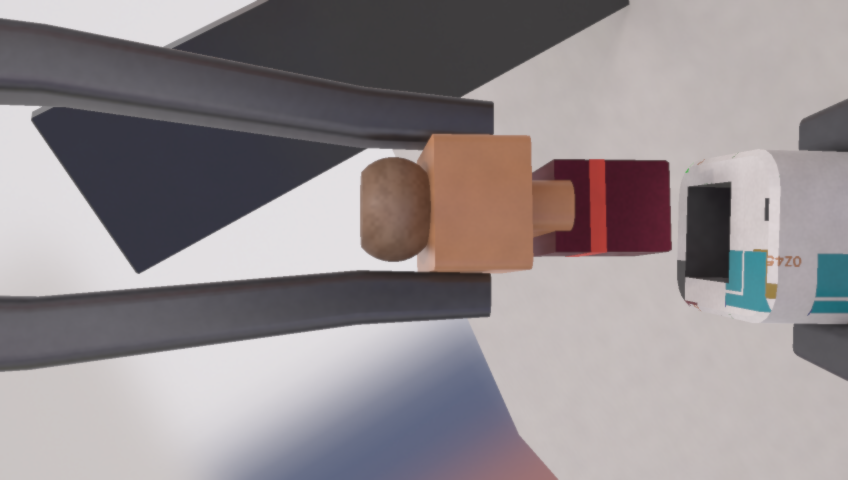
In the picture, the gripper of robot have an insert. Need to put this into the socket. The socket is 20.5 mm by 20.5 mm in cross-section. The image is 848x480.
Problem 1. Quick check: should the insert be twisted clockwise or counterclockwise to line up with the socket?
clockwise
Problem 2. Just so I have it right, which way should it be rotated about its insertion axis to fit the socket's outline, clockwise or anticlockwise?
Clockwise
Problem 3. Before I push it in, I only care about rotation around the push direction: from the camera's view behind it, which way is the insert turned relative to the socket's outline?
Counterclockwise
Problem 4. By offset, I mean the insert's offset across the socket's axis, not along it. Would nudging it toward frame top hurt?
Yes
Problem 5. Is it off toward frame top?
Yes
